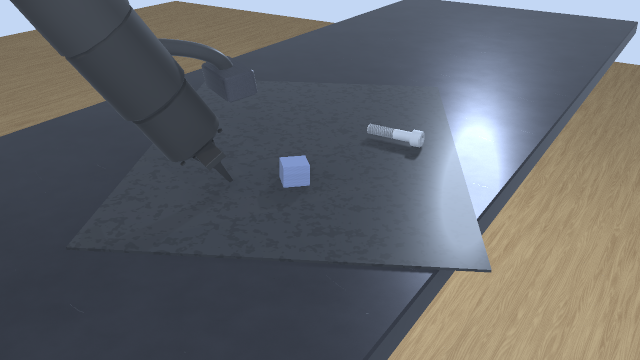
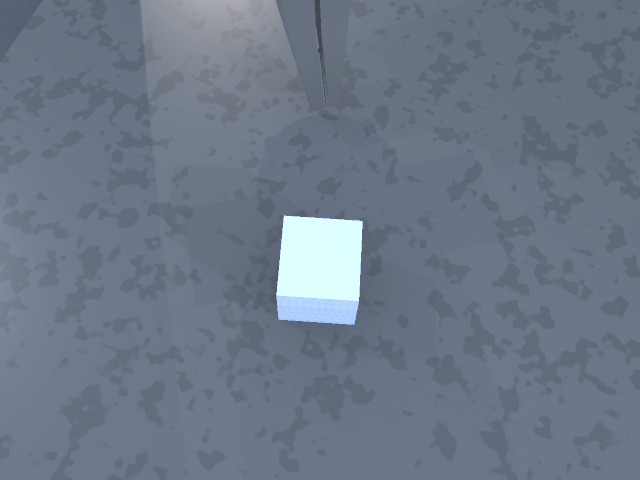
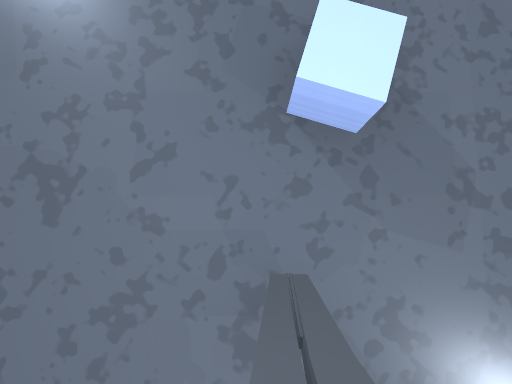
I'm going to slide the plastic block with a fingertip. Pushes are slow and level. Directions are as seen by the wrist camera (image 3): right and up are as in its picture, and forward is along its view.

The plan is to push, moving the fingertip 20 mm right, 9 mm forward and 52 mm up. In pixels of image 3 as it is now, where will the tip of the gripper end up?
[349, 103]

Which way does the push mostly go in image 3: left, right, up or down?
up

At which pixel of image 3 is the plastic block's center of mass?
[340, 69]

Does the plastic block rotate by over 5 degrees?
Yes
